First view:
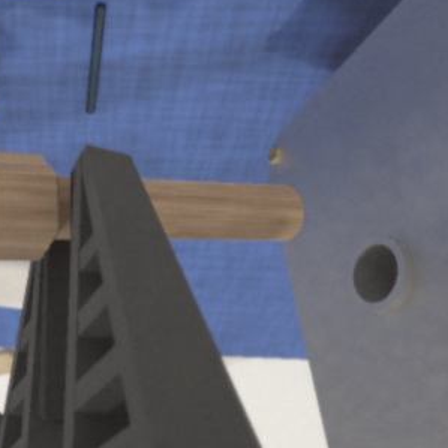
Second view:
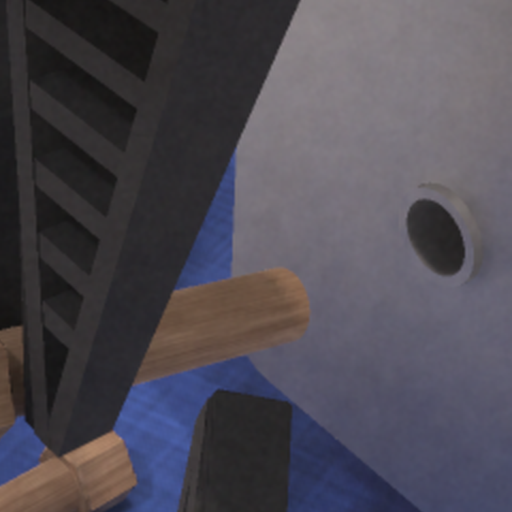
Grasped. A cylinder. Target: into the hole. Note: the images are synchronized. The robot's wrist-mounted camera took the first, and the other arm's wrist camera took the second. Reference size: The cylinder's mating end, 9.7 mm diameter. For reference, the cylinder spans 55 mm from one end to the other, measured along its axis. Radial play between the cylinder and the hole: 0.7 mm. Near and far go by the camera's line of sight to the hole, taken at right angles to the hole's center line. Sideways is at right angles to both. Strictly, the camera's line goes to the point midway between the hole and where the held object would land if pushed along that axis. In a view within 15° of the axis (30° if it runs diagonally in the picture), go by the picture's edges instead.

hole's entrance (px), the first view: (374, 273)
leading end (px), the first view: (283, 212)
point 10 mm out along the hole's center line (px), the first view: (327, 261)
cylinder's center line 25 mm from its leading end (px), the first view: (158, 209)
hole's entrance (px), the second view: (435, 237)
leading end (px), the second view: (283, 304)
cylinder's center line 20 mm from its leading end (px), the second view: (161, 335)
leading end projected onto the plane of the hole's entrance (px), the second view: (405, 244)
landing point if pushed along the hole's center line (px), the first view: (387, 239)
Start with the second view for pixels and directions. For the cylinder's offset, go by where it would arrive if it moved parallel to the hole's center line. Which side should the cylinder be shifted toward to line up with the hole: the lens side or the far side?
the lens side
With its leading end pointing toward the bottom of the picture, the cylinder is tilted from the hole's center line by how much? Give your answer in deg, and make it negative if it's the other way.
+9
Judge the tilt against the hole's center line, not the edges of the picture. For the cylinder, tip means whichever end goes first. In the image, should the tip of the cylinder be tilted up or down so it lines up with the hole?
up
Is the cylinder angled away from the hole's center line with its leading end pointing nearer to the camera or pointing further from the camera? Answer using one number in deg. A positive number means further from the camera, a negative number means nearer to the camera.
+10
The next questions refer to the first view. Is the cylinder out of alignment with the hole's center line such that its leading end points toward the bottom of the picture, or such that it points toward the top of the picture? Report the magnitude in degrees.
up, 11 deg
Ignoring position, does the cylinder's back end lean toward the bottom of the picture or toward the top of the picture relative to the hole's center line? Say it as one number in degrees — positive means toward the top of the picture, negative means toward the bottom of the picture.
-11
